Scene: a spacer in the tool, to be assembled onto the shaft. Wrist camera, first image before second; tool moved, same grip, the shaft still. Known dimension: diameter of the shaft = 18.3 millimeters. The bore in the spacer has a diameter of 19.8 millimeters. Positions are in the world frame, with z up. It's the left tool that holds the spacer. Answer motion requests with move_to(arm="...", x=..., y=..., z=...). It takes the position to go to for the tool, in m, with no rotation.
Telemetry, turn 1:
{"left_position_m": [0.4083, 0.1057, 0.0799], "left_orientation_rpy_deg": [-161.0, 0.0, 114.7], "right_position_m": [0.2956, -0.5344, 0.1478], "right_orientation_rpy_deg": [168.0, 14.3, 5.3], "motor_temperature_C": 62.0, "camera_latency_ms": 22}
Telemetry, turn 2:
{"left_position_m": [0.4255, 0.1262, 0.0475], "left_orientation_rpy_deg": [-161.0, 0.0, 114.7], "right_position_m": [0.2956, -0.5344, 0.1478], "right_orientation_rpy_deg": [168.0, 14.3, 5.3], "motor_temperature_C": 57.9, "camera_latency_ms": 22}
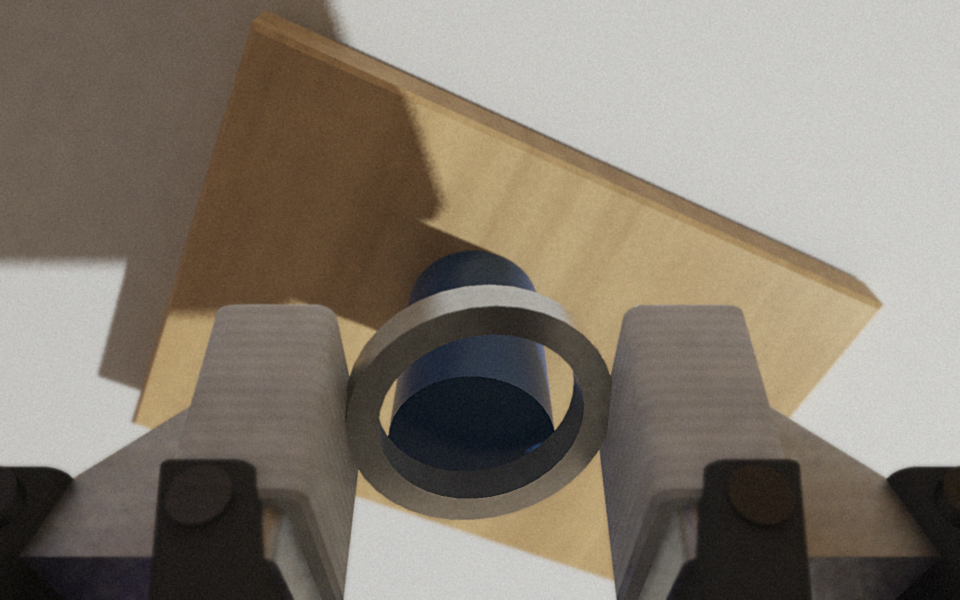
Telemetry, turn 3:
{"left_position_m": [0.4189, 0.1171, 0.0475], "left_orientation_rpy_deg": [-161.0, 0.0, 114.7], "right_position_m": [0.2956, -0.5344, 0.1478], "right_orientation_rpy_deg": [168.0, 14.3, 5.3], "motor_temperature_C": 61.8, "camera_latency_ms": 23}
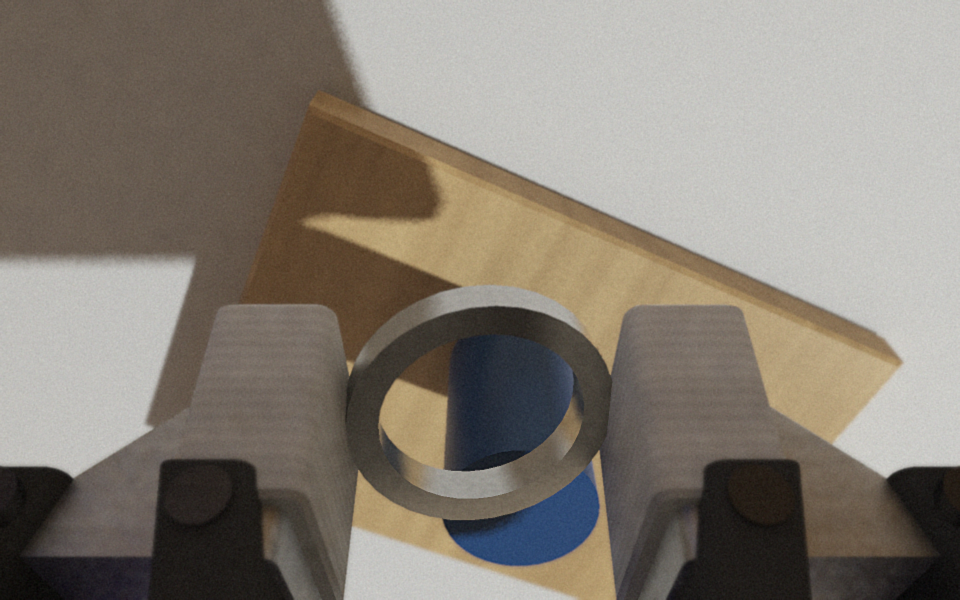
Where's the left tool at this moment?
[0.4189, 0.1171, 0.0475]
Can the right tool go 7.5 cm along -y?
move_to(arm="right", x=0.2956, y=-0.6094, z=0.1478)
